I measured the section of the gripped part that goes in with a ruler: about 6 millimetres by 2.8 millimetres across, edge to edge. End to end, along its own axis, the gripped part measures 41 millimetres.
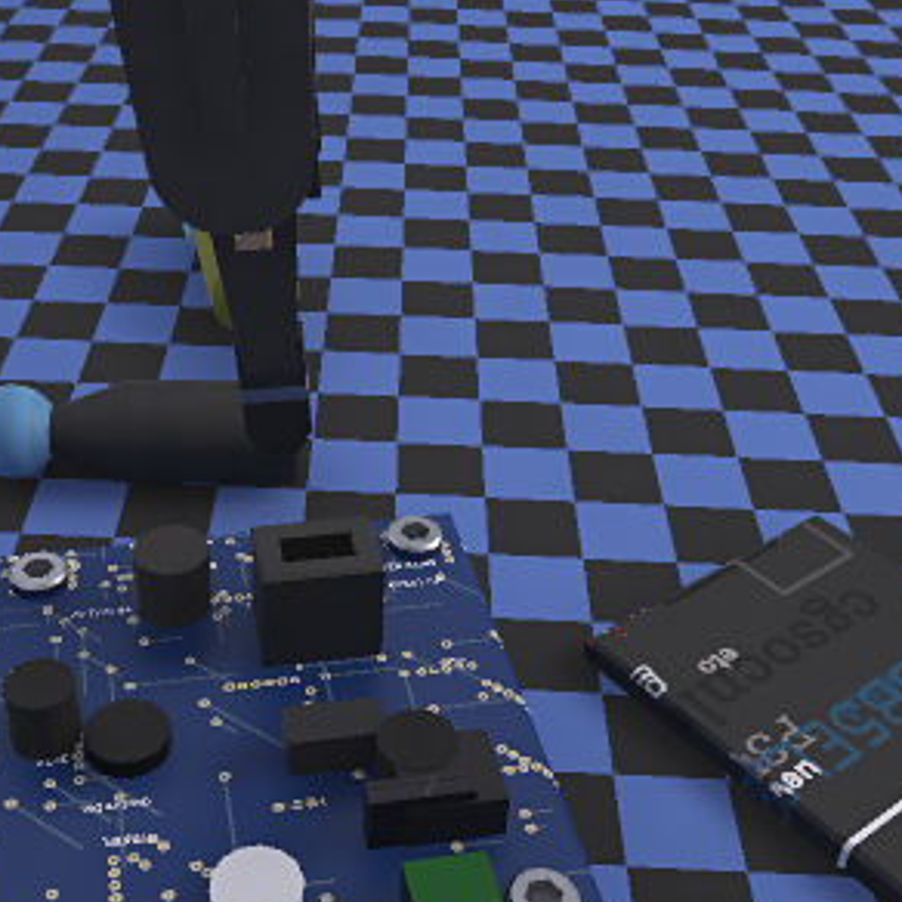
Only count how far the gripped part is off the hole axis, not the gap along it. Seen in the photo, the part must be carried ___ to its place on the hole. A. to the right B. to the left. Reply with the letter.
A

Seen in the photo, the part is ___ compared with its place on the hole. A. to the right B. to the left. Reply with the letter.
B

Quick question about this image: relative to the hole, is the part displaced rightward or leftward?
It's displaced leftward.

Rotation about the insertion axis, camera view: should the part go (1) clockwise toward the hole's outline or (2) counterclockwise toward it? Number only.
2

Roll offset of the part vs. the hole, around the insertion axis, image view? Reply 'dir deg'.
cw 8

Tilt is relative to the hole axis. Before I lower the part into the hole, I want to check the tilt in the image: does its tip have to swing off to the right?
No

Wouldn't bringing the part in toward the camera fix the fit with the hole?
Yes

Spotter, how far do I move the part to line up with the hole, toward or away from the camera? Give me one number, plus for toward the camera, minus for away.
+3.4 mm

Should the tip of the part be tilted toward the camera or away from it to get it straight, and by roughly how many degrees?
Toward the camera, 4°
